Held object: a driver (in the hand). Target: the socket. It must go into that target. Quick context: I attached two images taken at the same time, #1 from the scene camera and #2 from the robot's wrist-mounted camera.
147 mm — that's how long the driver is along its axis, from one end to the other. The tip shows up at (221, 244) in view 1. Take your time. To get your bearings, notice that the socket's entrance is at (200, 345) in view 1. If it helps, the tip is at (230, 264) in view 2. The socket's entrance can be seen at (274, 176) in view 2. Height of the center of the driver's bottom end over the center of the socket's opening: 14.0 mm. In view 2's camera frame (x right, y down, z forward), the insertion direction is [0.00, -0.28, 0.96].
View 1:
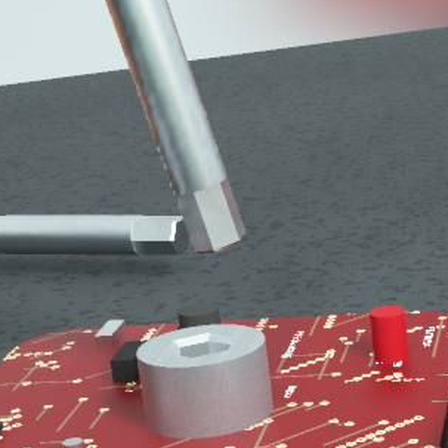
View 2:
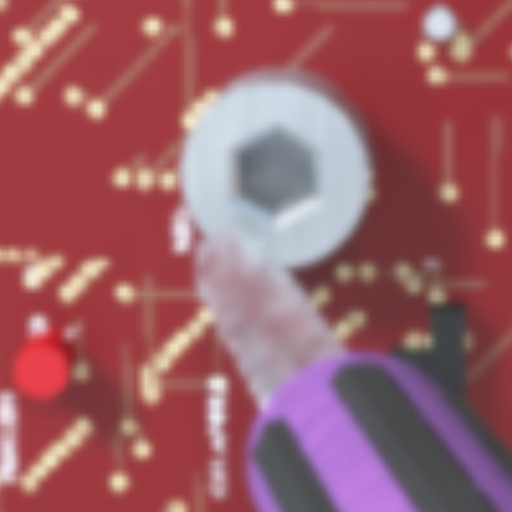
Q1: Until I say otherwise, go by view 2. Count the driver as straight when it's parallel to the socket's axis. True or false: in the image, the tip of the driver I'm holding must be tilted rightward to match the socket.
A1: True

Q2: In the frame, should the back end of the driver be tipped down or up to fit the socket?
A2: down

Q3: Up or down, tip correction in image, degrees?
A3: Up 2°

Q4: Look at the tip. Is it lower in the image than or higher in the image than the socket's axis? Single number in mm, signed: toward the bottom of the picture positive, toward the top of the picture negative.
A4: 6.7

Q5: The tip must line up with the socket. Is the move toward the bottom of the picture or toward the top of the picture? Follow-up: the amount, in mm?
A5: 6.7 mm up
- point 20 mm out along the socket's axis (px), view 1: (184, 219)
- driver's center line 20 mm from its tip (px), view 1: (179, 123)
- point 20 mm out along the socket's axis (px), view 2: (259, 211)
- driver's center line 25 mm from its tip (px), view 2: (259, 309)
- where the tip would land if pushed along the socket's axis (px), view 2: (242, 238)
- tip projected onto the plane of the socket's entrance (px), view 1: (232, 329)
